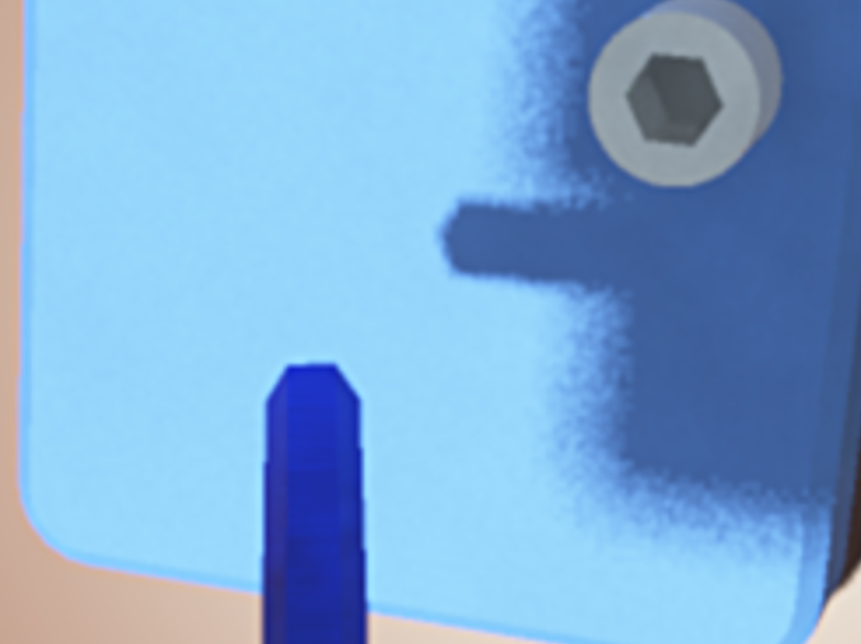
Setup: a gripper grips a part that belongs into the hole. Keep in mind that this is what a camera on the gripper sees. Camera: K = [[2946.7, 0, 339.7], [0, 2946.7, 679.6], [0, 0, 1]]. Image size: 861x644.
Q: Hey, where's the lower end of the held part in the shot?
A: (312, 396)
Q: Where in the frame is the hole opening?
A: (673, 100)
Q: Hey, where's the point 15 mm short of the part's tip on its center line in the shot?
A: (313, 525)
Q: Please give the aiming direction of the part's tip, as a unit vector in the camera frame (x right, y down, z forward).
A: [-0.01, -0.58, 0.82]
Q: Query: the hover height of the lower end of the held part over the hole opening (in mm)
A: 15.3
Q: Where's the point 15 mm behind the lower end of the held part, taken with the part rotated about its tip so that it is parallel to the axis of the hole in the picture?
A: (229, 465)
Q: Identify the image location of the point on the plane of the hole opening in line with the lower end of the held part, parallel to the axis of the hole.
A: (386, 336)
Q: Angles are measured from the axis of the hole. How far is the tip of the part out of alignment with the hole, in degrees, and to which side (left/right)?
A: 18 degrees, left
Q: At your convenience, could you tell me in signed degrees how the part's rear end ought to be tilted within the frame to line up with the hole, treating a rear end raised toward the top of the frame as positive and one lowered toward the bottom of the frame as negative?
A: +14°
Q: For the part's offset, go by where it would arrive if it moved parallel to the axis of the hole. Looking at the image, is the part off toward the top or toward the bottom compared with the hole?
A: It's off toward the bottom of the image.
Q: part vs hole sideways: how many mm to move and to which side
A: 18.8 mm, right
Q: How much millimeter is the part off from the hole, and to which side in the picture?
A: 18.8 mm to the left
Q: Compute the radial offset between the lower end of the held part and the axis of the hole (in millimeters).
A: 25.3
